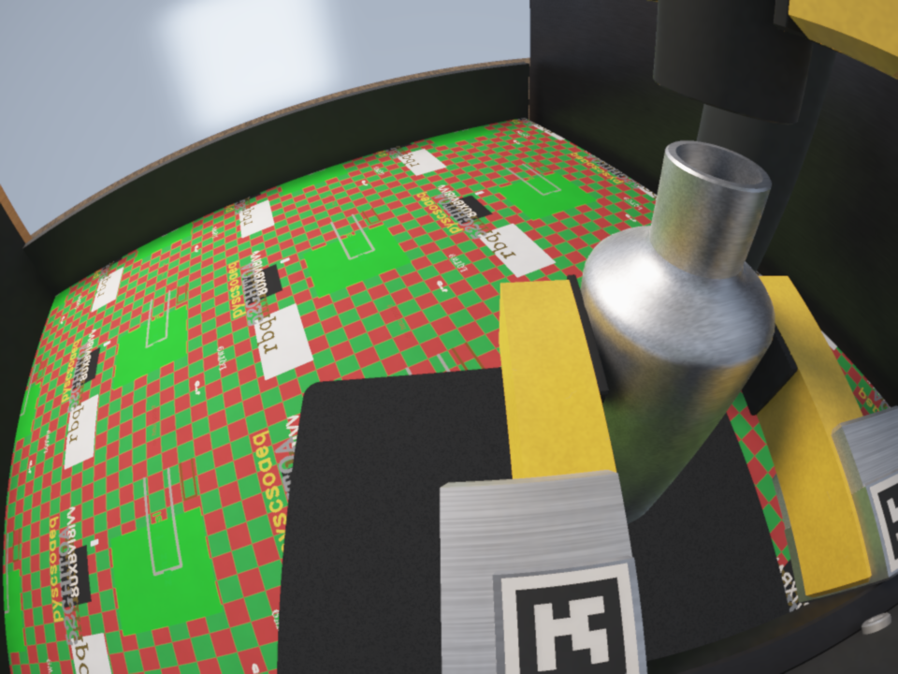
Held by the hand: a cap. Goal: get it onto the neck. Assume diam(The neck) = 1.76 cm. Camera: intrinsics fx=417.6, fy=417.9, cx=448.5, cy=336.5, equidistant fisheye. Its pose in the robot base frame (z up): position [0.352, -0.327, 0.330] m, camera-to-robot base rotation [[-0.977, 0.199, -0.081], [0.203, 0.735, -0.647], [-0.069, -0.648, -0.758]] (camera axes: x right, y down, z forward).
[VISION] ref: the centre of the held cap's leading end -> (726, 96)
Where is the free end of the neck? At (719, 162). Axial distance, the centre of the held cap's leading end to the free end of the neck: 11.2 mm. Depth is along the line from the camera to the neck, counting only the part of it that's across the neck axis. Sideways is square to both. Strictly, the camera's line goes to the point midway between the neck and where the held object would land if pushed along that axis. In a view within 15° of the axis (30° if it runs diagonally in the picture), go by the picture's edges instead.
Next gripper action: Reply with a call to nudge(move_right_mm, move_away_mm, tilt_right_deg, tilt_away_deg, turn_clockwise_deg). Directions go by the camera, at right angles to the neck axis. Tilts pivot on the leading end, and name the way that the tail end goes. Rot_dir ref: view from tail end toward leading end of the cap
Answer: nudge(1.0, 4.3, 0, 0, 0)
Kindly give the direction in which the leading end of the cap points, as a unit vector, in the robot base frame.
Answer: [-0.01, 0.05, -1.00]
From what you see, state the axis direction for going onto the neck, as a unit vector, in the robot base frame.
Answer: [-0.01, 0.05, -1.00]
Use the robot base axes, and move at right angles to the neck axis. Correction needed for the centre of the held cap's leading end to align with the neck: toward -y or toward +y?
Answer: -y
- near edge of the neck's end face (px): (715, 181)
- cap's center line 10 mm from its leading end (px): (735, 26)
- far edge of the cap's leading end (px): (728, 85)
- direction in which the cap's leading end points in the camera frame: [0.09, 0.68, 0.72]
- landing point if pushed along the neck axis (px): (711, 168)
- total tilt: 0 degrees
